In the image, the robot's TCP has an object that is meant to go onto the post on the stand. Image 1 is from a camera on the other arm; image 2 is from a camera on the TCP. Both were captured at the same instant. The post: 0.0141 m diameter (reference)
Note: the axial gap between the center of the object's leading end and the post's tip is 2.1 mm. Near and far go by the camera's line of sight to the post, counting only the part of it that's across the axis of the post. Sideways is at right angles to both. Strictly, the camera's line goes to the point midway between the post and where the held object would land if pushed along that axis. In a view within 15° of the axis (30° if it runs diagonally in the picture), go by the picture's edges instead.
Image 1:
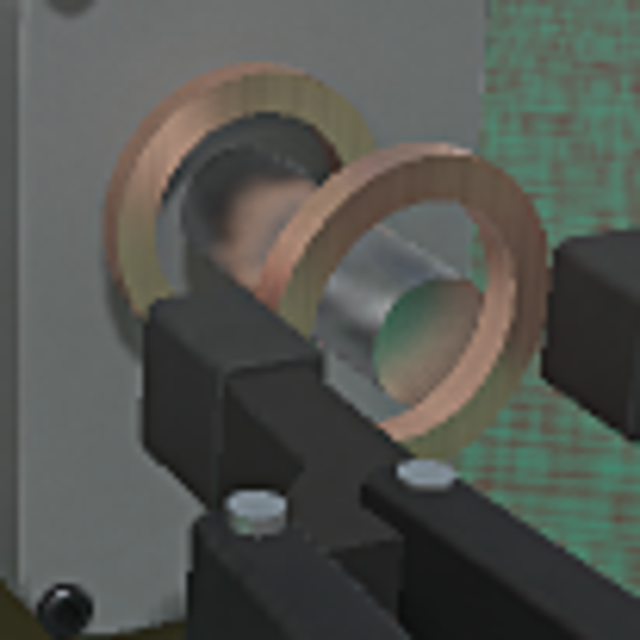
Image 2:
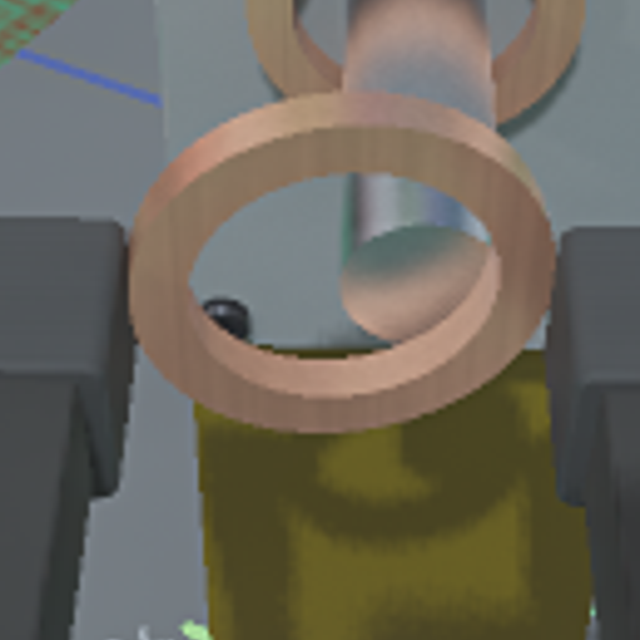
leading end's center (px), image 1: (387, 308)
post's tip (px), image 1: (435, 342)
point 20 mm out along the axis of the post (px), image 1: (545, 417)
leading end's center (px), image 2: (338, 255)
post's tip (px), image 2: (424, 287)
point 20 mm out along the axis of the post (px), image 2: (429, 469)
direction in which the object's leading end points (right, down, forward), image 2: [-0.11, -0.70, 0.71]
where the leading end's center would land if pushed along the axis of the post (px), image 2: (339, 237)
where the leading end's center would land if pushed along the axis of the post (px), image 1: (376, 300)

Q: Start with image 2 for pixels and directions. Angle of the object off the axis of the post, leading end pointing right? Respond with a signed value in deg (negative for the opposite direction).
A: -7

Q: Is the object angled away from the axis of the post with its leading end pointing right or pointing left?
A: left

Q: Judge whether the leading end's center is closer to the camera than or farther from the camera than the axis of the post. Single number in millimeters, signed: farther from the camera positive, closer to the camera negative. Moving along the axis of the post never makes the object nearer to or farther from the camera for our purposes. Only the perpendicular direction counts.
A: -5.7

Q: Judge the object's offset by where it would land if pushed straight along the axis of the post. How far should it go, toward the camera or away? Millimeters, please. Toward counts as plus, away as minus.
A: -5.7 mm

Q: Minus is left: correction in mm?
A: 6.9 mm

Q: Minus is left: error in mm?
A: -6.9 mm

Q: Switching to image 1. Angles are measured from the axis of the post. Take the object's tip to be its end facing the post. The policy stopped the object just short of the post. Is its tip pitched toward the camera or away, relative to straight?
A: Its tip is pitched toward the camera.

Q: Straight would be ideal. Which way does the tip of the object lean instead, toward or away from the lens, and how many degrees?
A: Toward the lens, 6°
